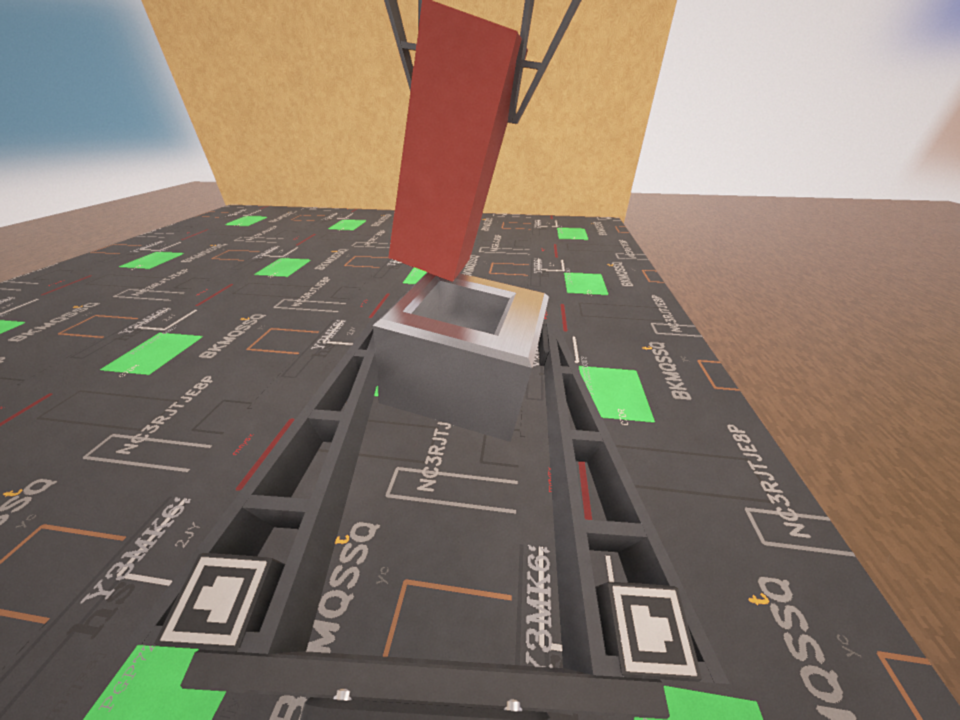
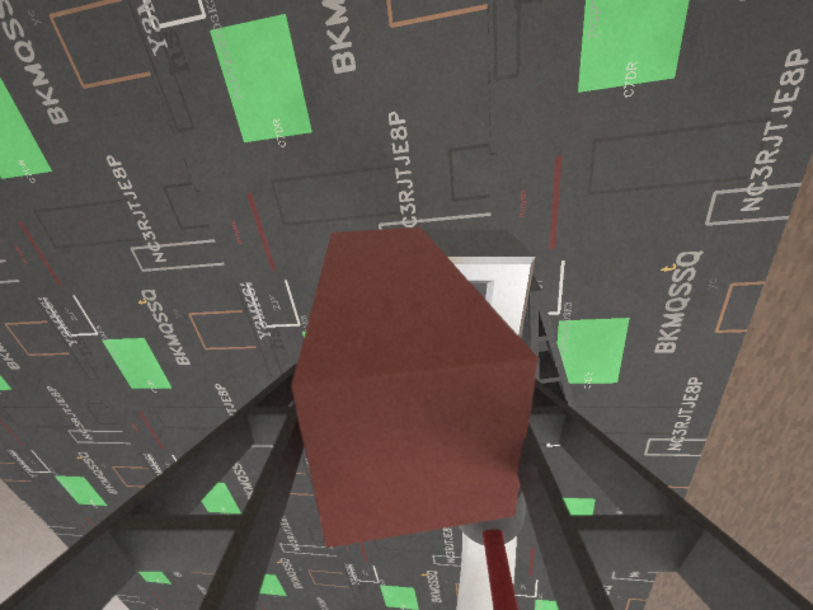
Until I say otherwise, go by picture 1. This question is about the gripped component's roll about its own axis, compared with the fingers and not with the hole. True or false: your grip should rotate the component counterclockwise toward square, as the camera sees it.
False
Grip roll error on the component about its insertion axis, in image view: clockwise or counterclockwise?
counterclockwise
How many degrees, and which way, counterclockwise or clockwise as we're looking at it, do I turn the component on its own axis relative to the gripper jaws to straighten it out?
2 degrees clockwise
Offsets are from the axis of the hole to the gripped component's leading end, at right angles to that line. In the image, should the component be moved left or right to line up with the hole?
Right
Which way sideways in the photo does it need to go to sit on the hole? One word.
right
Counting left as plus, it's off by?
15.4 mm
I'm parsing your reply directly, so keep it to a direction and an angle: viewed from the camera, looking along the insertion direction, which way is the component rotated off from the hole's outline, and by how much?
counterclockwise 2°
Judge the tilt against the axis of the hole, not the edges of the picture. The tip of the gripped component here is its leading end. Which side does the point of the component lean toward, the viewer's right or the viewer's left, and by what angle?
The viewer's left, 9°
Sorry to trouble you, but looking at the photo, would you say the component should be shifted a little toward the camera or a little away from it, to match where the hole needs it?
toward
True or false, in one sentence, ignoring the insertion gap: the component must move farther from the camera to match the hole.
False, it must not move farther from the camera.
